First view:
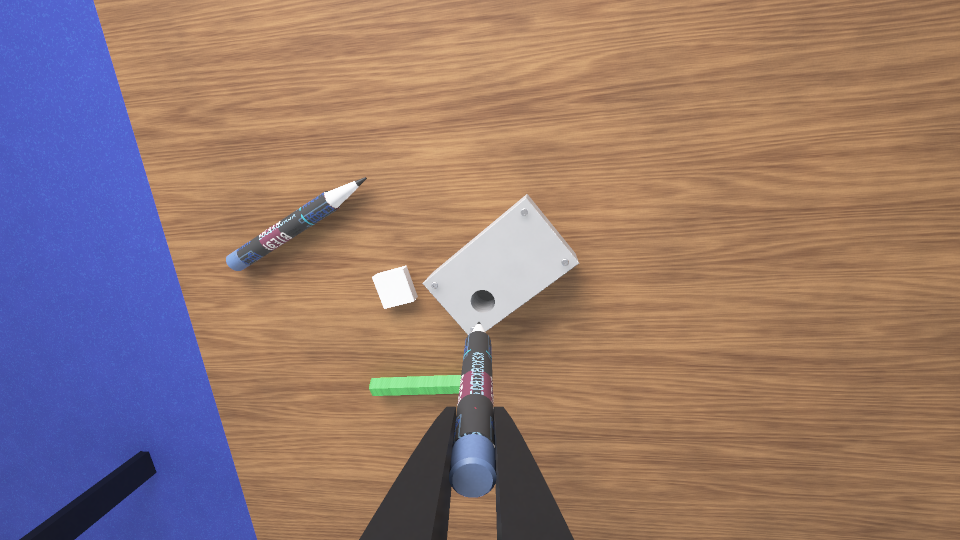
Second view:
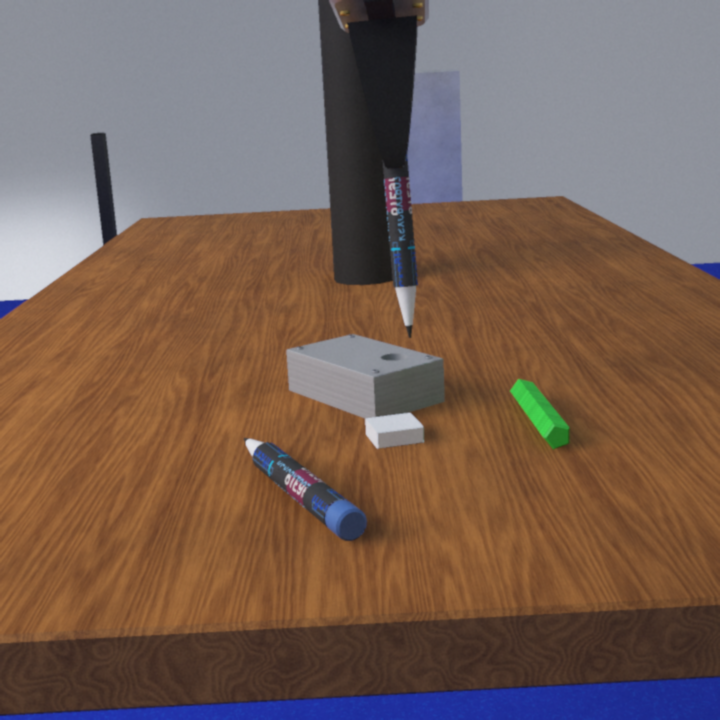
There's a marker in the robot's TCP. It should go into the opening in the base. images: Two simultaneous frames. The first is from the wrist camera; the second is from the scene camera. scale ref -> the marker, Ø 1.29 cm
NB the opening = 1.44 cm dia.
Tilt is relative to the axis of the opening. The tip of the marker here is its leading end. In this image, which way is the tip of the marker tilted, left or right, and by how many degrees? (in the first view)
Left, 6 degrees
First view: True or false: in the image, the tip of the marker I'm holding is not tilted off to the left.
False
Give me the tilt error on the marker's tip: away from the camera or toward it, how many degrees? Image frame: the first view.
Away from the camera, 5°
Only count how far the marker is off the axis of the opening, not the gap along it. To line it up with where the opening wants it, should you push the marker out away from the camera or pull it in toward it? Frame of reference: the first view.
Pull in
